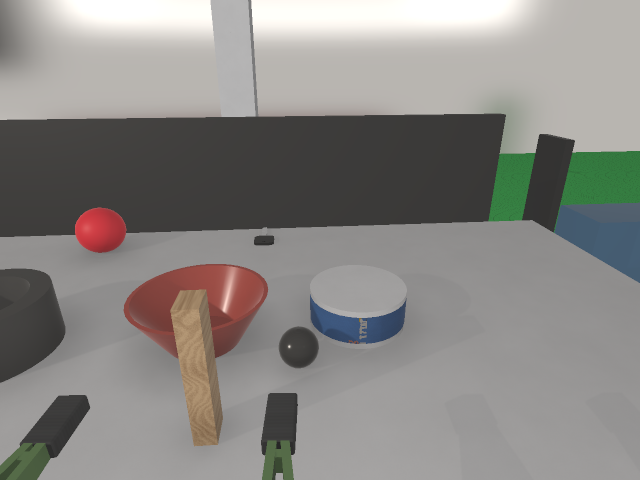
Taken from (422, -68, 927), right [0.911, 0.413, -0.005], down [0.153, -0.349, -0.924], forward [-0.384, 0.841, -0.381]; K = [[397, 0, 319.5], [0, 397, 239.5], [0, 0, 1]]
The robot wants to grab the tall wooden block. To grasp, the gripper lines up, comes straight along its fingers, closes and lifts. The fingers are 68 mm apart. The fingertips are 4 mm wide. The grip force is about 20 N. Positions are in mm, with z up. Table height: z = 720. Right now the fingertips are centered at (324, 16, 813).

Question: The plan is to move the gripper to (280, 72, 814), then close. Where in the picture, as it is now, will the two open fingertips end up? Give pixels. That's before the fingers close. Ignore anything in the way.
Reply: (126, 302) and (252, 300)

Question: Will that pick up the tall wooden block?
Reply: Yes.

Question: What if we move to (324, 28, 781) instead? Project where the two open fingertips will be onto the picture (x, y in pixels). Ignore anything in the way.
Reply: (131, 437) and (287, 436)

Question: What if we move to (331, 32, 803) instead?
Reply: (140, 396) and (303, 395)

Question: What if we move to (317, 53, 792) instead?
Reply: (156, 376) and (296, 375)

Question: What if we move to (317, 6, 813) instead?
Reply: (49, 414) and (235, 412)

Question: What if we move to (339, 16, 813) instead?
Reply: (117, 414) and (303, 412)

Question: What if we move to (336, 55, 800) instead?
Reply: (188, 370) and (334, 369)

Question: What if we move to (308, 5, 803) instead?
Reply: (39, 427) and (218, 425)
